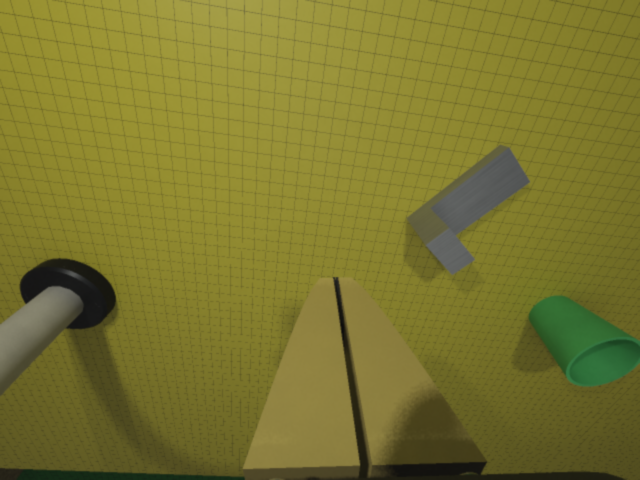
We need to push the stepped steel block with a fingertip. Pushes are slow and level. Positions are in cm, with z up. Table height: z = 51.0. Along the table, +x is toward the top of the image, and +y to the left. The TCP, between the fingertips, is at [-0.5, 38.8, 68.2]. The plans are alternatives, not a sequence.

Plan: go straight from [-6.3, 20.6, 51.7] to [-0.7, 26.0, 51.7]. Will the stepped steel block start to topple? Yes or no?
No

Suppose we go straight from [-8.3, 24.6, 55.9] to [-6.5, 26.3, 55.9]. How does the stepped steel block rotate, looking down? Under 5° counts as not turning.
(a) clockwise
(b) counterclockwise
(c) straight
a

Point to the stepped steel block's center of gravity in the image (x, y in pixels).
[455, 217]

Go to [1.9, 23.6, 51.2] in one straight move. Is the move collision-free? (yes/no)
no

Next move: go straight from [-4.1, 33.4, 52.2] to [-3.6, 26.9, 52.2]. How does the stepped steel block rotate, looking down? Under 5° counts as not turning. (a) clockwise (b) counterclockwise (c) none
b

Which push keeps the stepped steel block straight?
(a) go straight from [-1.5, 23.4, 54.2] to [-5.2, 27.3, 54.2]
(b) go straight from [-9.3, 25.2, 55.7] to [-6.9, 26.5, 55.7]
(a)

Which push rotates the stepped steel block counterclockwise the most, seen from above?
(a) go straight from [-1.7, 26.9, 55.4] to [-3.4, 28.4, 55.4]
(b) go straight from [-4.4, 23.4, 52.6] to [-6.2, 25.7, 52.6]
(a)
